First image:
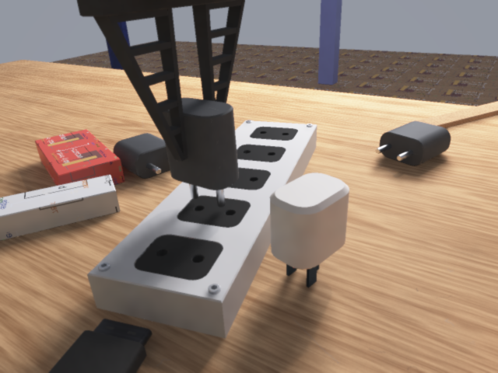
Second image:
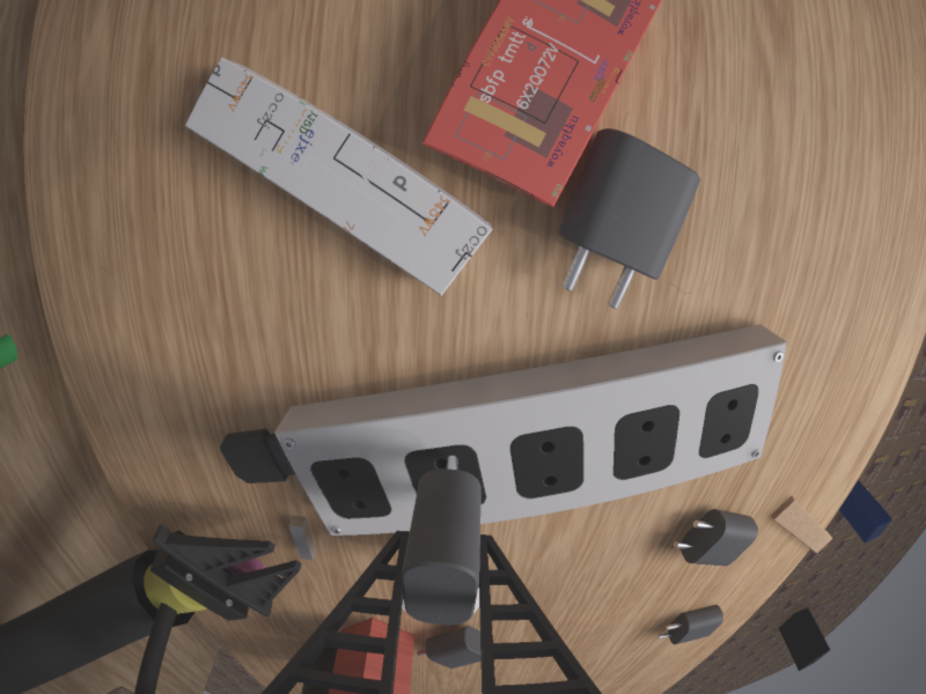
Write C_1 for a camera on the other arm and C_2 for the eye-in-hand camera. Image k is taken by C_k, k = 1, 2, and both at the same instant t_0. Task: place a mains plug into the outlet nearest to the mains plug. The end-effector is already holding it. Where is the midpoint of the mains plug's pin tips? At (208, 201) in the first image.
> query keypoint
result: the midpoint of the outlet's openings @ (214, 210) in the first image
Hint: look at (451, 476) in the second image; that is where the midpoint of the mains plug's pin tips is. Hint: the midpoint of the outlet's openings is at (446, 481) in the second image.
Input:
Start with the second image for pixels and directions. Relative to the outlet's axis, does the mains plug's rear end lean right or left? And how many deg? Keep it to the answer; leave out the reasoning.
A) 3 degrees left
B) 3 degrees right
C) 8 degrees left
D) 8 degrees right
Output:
A
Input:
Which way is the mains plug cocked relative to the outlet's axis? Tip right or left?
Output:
right
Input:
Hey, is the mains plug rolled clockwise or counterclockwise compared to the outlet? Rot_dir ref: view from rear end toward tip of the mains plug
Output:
clockwise
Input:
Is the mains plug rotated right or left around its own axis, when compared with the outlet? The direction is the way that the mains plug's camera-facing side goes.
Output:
right
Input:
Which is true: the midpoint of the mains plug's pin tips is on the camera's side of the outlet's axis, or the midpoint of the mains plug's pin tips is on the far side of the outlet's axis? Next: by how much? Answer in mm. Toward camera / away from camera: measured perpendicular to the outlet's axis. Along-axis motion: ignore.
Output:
camera's side, 6 mm
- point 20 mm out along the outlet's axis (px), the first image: (211, 178)
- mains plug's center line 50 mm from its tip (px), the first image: (196, 118)
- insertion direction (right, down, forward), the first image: [0.04, 0.89, 0.46]
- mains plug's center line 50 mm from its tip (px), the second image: (440, 582)
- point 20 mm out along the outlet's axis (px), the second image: (445, 516)
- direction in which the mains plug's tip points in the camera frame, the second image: [0.05, -0.42, 0.91]
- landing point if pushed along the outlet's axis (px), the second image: (451, 471)
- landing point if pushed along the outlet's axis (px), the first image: (208, 206)
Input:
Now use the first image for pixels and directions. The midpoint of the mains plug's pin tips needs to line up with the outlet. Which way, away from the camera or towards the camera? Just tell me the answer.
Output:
towards
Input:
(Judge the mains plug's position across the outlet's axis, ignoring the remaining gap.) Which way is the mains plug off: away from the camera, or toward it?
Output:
away
